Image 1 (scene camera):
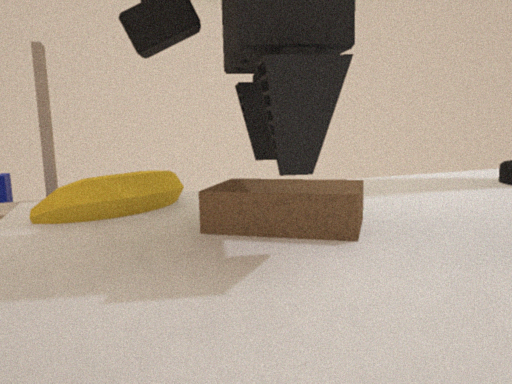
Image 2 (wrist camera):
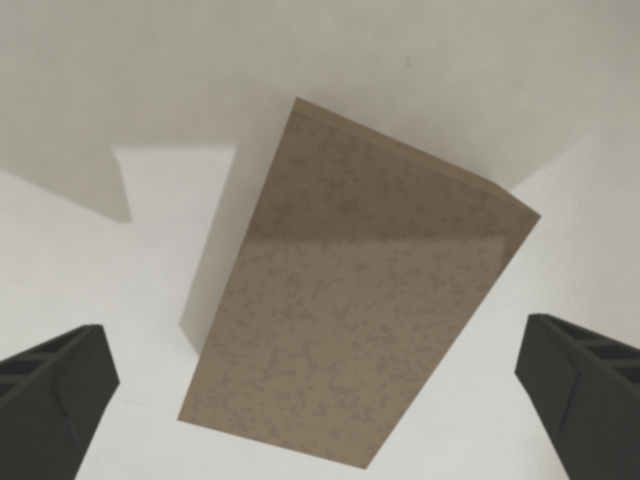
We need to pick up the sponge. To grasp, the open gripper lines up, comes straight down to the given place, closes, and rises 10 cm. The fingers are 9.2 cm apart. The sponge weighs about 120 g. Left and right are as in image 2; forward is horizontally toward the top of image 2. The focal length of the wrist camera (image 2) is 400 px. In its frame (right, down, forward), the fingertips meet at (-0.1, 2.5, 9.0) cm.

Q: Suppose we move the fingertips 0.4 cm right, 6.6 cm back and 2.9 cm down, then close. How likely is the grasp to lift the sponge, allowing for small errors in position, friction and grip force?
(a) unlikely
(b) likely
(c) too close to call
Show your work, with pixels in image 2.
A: Open fingertips: (200, 442) and (455, 435)
Their height above the table: 1.1 cm
Way in: clear.
The fingers overlap it by 1.6 cm from their tips.
They only catch its edge, so the first finger pushes it aside.
Answer: a

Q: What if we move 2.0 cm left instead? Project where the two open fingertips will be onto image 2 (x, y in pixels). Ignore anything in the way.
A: (22, 355) and (433, 345)

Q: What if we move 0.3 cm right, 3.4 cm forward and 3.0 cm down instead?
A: (146, 169) and (504, 162)

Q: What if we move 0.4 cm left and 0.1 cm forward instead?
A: (94, 350) and (505, 340)
